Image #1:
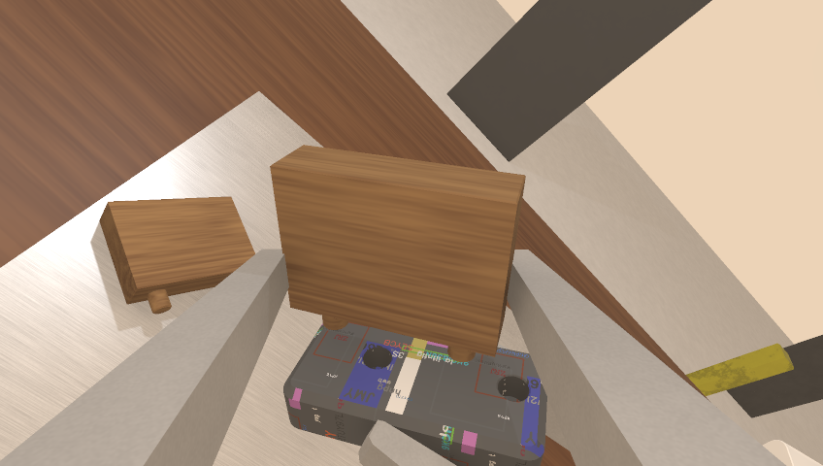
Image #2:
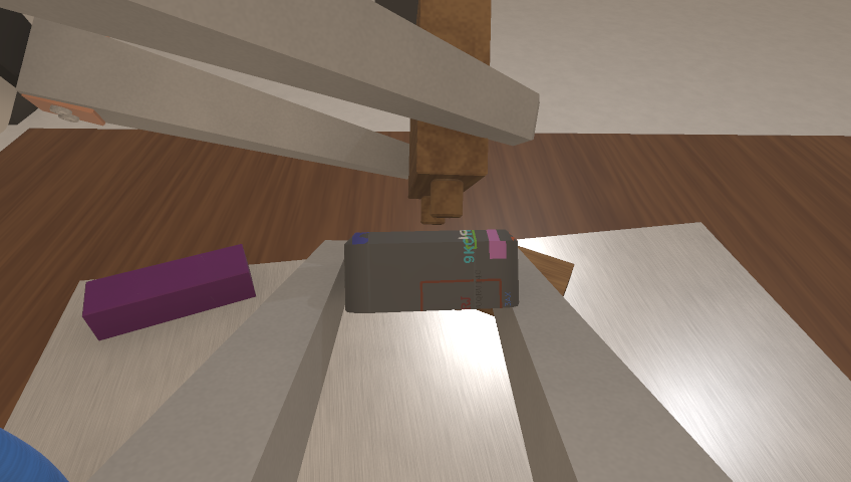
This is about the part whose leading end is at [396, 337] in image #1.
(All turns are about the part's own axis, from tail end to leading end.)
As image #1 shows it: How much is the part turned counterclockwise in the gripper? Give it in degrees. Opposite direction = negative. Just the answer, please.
-20

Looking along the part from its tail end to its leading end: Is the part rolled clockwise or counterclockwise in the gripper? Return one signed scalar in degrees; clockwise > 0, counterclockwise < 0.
20

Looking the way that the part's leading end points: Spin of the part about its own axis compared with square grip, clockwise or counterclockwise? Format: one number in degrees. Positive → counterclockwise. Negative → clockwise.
-20

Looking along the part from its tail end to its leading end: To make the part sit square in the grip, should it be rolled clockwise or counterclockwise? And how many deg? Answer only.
Counterclockwise, 20°
